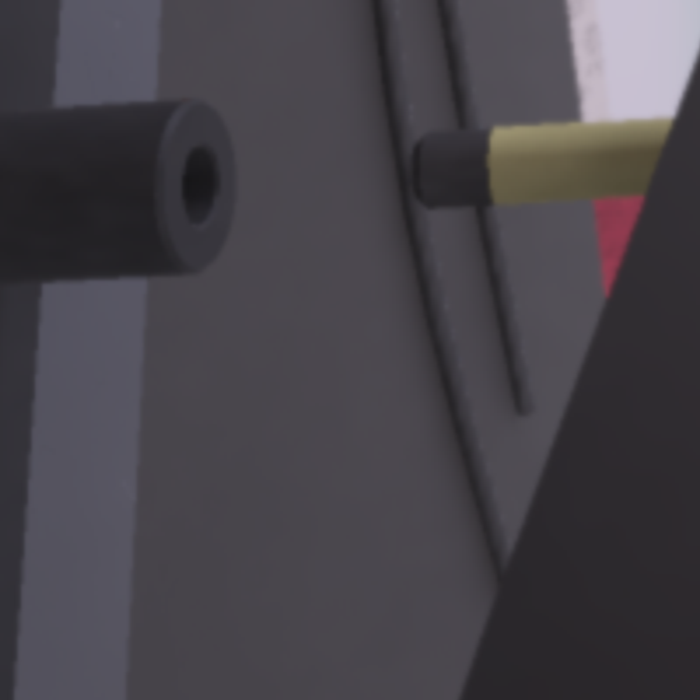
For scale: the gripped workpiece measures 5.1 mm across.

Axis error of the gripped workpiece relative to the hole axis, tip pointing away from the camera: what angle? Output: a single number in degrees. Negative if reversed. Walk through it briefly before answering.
Tip at [417, 171]
10 mm back along its center line: [566, 162]
If it were straight, that would be at [564, 162]
The difference has a component of 3.2 px away from the camera
At about 3.51 px/mm, that's 3.2 / 3.51 = 0.9 mm
Its tail end leans asin(0.9 / 10) = 5° that way, so its tip points toward the camera
=> -5
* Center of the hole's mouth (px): [201, 185]
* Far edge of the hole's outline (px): [218, 184]
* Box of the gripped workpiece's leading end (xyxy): [411, 143, 423, 198]
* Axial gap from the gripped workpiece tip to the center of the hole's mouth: 15.6 mm
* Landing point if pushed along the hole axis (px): [193, 184]
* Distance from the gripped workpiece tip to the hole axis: 1.2 mm
